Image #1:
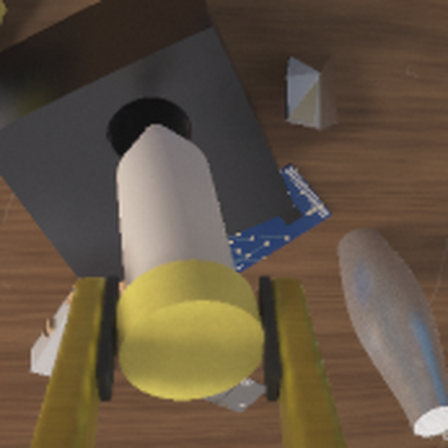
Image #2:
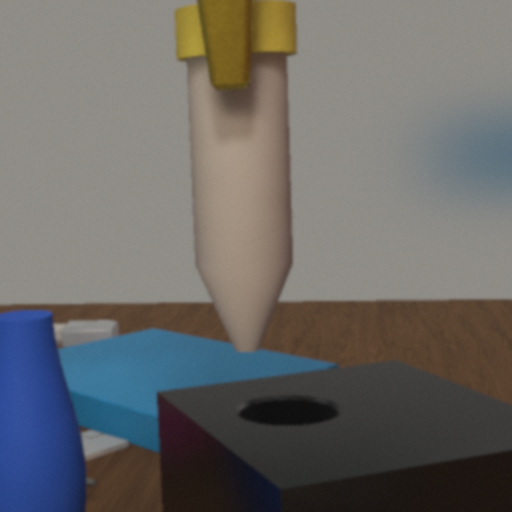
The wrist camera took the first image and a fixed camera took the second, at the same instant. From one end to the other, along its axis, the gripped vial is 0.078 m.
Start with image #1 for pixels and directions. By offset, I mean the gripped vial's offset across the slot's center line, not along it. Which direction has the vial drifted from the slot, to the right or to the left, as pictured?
It has drifted to the right.
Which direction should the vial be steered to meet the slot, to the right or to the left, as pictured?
It should be steered to the left.
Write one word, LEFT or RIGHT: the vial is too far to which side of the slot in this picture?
RIGHT
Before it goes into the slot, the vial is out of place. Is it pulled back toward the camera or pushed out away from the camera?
Pulled back
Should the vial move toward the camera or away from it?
away
